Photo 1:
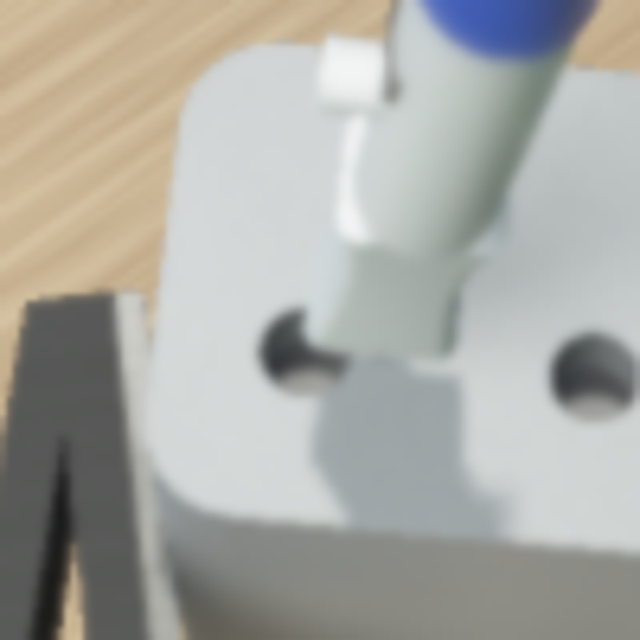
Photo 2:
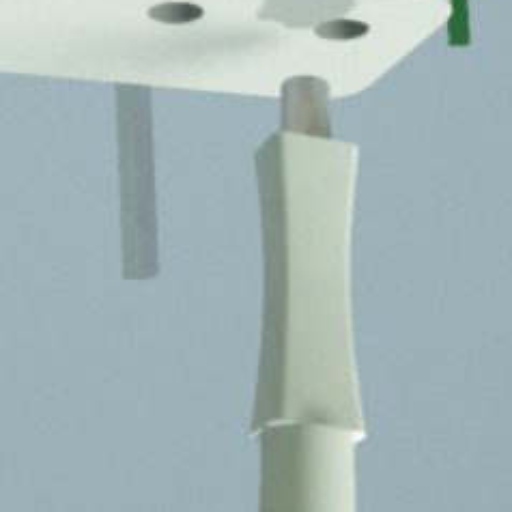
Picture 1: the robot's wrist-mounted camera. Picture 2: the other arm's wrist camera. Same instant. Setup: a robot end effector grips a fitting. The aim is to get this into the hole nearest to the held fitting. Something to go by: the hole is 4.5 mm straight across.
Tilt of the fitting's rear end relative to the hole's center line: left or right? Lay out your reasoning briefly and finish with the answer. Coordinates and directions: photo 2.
Tip at (305, 85)
30 mm back along its center line: (307, 476)
If it were straight, that would be at (332, 485)
The difference has a component of 24.1 px left
At about 14.51 px/mm, that's 24.1 / 14.51 = 1.7 mm
Its rear end leans asin(1.7 / 30) = 3° that way, so its tip points right
Answer: Left
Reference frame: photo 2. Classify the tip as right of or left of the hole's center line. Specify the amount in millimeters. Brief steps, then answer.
Tip at (305, 85), hole at (341, 30)
Gap along the axis ≈ 5.0 mm
Pushed straight in, it lands at (301, 27)
Its miss has a component of 39.6 px left
Scale that way ≈ 12.47 px/mm
Offset = 39.6 / 12.47 = 3.2 mm
Answer: 3.2 mm left
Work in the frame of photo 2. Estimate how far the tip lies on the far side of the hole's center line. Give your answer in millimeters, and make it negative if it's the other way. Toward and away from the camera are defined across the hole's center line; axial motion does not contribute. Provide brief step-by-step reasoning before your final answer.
Photo 2: tip at (305, 85), hole at (341, 30)
Photo 1: tip at (374, 323), hole at (305, 351)
Let g be the gap along the axis, d the offset away from photo 2's camera, and s the offset to the right in photo 2
s ≈ -3.2 mm
In photo 2 it looks 4.1 mm out along the axis: 0.92 g + 0.38 d + 0.01 s = 4.1
In photo 1 it looks 1.0 mm out along the axis: 0.3 g + 0.93 d - 0.23 s = 1.0
Solving: g = 5.0 mm, d = -1.3 mm
Answer: -1.3
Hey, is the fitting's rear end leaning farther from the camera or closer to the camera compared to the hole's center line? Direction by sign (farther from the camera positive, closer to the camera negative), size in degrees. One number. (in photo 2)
-7
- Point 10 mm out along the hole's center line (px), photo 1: (300, 286)
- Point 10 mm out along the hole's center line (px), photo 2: (350, 148)
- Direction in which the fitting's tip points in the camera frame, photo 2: [0.07, -0.84, 0.54]
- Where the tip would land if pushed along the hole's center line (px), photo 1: (375, 354)
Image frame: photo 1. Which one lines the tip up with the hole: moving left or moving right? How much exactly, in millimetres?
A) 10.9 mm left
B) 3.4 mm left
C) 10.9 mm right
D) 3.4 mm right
B
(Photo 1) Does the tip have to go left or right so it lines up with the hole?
Left
